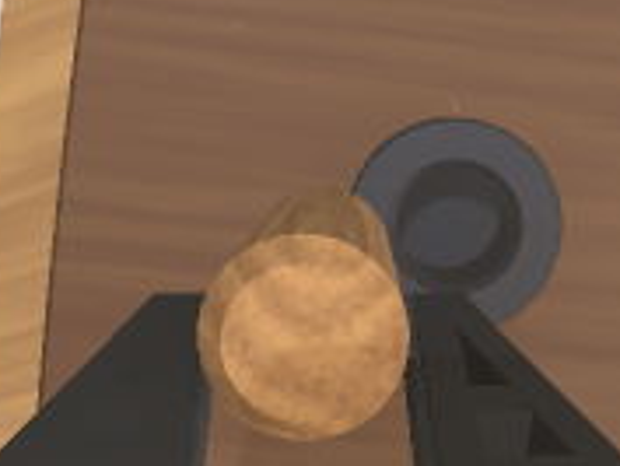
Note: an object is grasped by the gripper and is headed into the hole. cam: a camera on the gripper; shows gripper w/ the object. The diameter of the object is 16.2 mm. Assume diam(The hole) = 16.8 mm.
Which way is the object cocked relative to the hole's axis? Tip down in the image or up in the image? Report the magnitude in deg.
Down, 1°

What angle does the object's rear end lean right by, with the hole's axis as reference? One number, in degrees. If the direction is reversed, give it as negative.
0

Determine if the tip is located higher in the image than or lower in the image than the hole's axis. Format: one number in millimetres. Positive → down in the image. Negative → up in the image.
0.6
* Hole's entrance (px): x=455, y=227
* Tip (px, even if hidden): x=322, y=250
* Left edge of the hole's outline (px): x=395, y=227
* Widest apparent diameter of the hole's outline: 120 px
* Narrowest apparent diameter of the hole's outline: 117 px
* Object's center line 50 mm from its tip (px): x=305, y=326
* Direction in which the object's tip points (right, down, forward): [0.04, 0.03, 1.00]

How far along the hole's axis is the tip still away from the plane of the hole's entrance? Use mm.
Unclear when looking along the axis: probably 15 to 33 mm. A side view would settle it.
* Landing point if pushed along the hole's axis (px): x=326, y=232
